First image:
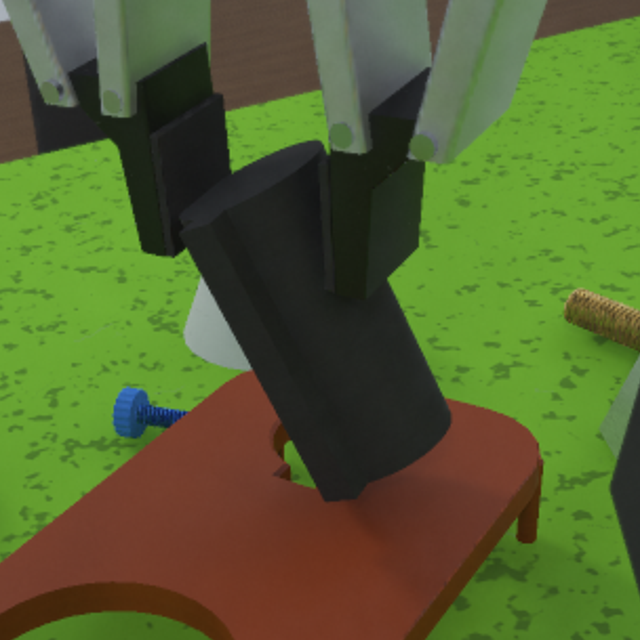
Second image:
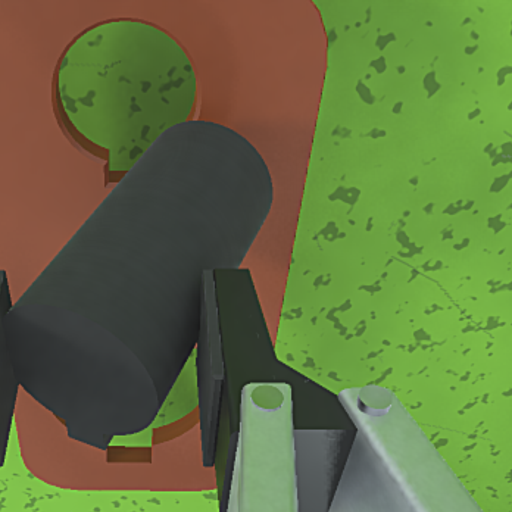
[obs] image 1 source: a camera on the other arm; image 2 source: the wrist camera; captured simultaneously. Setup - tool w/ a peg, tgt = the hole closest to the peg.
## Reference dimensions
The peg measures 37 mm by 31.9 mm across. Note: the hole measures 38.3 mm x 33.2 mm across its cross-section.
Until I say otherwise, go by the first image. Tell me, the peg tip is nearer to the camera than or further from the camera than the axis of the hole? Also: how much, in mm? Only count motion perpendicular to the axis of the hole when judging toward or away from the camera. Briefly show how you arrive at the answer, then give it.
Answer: The first image: tip at [384, 442], hole at [342, 434]
The second image: tip at [207, 184], hole at [126, 99]
Let g be the gap along the axis, d the offset away from the first image's camera, and s the offset to the right in the first image
s ≈ 9.6 mm
In the first image it looks -1.9 mm out along the axis: 0.84 g + 0.54 d - 0.01 s = -1.9
In the second image it looks 17.1 mm out along the axis: 0.35 g - 0.79 d - 0.51 s = 17.1
Solving: g = 12.3 mm, d = -22.4 mm
So: Nearer, 22.4 mm

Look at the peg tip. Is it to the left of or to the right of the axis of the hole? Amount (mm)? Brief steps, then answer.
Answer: Tip at [384, 442], hole at [342, 434]
Gap along the axis ≈ 12.2 mm
Pushed straight in, it lands at [383, 488]
Its miss has a component of 41.5 px to the right
Scale that way ≈ 4.33 px/mm
Offset = 41.5 / 4.33 = 9.6 mm
So: Right, 9.6 mm

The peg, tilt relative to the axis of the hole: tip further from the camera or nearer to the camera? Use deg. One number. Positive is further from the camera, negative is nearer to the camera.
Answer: -6

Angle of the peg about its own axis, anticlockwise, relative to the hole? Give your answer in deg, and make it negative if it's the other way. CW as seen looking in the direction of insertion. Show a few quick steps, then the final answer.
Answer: Across its tip, its midline runs from [327, 450] to [445, 434]
Matched to the hole, that would run from [328, 450] to [444, 435]
So it's rolled about 1° anticlockwise
So: 1

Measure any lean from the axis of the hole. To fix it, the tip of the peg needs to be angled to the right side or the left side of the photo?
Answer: It needs to be angled to the left side.

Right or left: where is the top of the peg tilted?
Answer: left
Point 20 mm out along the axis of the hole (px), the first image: [341, 361]
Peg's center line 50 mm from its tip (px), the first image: [282, 243]
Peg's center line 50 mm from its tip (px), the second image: [112, 322]
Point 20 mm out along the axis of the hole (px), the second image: [124, 134]
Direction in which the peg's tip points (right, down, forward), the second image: [0.41, -0.67, 0.61]
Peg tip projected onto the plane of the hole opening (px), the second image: [204, 162]

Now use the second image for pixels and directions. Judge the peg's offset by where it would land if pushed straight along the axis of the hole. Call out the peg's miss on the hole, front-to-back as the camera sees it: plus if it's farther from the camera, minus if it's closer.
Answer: +16.8 mm

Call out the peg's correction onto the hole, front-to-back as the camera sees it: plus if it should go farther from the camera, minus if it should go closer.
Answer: -16.8 mm
